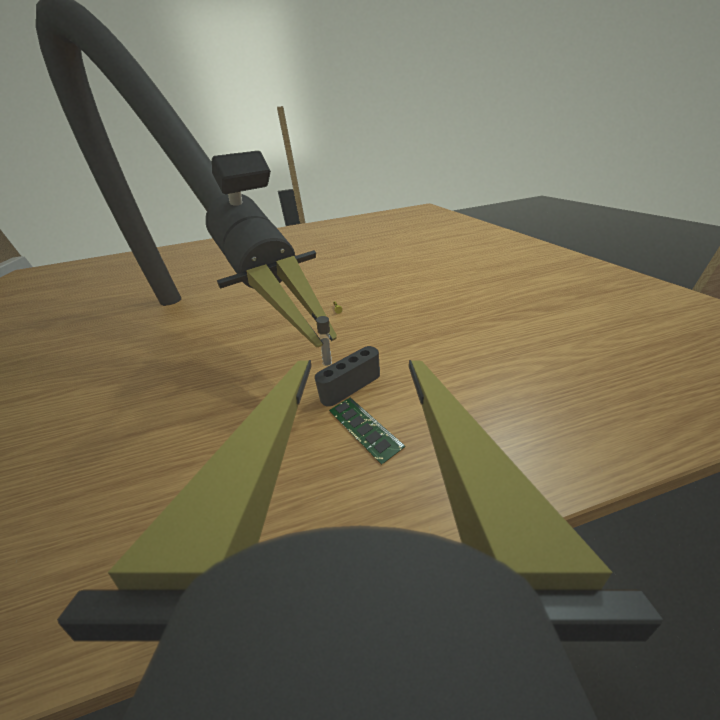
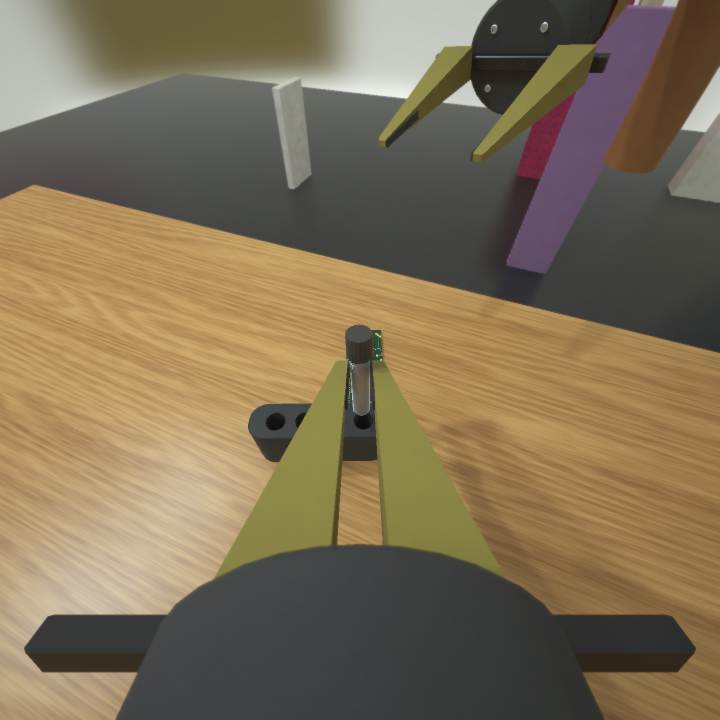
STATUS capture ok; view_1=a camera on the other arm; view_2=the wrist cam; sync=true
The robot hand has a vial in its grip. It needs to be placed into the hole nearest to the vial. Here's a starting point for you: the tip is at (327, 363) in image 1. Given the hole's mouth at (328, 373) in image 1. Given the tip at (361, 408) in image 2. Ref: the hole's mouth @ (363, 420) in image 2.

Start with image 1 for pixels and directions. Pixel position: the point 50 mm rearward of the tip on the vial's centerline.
(323, 326)
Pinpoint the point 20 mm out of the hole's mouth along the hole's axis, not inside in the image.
(325, 359)
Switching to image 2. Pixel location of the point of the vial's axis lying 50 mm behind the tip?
(359, 346)
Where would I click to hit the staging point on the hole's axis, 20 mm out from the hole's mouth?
(363, 403)
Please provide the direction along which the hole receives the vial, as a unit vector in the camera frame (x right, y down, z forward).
[0.00, 0.62, 0.79]
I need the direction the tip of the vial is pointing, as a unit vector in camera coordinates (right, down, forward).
[0.03, 0.70, 0.71]
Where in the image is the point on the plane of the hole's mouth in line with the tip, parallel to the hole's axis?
(361, 419)
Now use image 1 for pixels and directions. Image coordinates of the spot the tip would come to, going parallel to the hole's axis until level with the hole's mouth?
(329, 372)
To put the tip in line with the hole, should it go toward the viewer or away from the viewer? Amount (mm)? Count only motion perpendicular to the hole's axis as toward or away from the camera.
0 mm
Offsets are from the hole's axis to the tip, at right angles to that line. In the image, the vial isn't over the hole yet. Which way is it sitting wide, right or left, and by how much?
Right, 1 mm
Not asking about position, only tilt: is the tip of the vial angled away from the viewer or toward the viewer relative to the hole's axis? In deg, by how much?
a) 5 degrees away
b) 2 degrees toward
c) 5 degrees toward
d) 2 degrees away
a
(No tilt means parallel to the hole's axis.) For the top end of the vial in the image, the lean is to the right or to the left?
right
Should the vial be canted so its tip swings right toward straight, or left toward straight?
Right
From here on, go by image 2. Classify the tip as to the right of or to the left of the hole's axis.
left
